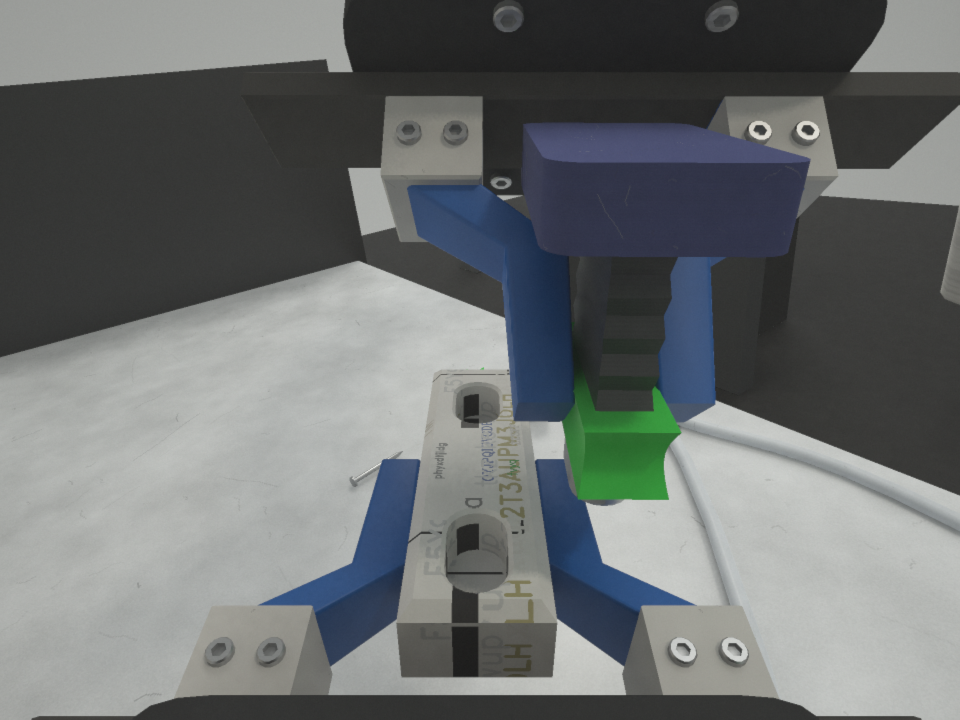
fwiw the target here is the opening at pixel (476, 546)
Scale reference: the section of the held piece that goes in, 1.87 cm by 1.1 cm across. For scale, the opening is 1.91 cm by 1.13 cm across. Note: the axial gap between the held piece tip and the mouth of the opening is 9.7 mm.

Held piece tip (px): (595, 473)
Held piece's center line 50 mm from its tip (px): (626, 196)
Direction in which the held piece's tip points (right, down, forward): [0.00, 0.89, 0.45]
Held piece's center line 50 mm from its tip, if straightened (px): (626, 196)
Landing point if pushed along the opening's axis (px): (590, 514)
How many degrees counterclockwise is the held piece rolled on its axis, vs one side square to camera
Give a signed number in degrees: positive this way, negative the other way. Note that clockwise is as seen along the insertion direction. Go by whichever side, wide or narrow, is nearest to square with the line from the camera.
13.2
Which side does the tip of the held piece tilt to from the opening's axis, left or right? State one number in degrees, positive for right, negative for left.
0.0
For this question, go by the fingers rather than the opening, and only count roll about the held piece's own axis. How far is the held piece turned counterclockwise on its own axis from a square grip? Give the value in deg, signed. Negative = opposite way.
0.0
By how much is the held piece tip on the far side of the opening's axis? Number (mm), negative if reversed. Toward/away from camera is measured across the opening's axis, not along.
11.1
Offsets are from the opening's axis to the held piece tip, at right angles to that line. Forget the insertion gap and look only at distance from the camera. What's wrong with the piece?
Too far from the camera.
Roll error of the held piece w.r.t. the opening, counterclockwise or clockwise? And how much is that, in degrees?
Clockwise, 0.8 degrees
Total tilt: 0.0 degrees
